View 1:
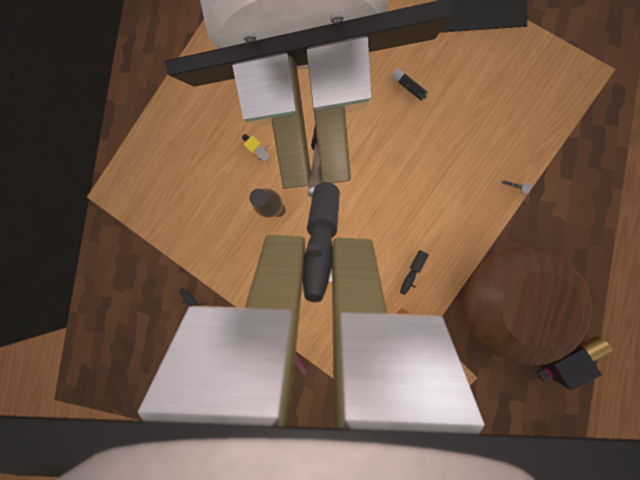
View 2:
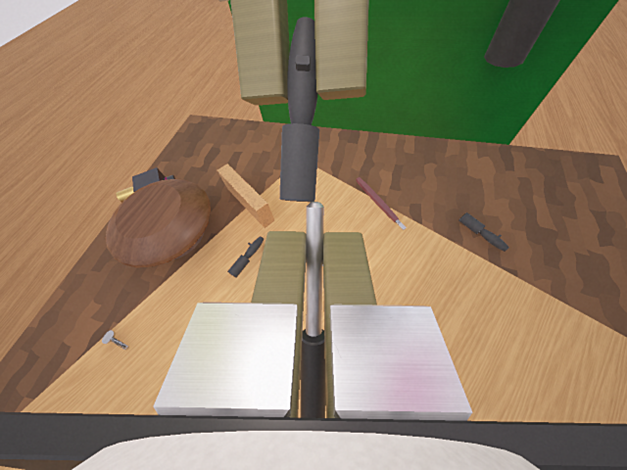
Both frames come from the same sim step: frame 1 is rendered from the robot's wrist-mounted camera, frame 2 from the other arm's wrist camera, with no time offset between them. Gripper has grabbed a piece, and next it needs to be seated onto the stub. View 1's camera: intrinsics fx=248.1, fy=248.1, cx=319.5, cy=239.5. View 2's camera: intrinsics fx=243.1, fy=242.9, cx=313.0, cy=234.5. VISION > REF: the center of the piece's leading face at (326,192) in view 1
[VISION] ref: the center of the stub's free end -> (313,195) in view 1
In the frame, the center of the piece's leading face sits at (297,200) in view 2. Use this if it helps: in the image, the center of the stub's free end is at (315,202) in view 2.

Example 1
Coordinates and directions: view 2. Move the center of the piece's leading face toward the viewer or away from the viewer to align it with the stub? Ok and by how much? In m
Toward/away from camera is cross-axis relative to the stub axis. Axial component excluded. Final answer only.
away, 0.0007 m
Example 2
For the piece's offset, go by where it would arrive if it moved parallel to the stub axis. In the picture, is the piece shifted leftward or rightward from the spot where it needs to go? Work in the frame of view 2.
It's shifted leftward.
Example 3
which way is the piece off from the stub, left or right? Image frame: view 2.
left
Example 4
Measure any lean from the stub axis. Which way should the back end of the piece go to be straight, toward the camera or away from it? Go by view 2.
Toward the camera, by 4°.
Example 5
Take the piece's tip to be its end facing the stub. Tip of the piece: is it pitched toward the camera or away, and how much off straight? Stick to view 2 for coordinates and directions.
Toward, 4°
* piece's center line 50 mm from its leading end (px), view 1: (313,294)
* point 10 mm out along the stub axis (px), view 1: (312,208)
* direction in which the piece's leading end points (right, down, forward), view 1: [0.10, -0.75, 0.65]
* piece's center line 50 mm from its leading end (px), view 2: (306,28)
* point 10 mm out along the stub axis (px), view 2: (315,171)
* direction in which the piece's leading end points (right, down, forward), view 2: [-0.06, 0.98, 0.19]
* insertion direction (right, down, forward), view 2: [-0.01, 0.97, 0.26]
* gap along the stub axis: 0.0006 m
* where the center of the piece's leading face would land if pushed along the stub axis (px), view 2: (297,202)
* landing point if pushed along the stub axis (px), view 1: (326,191)
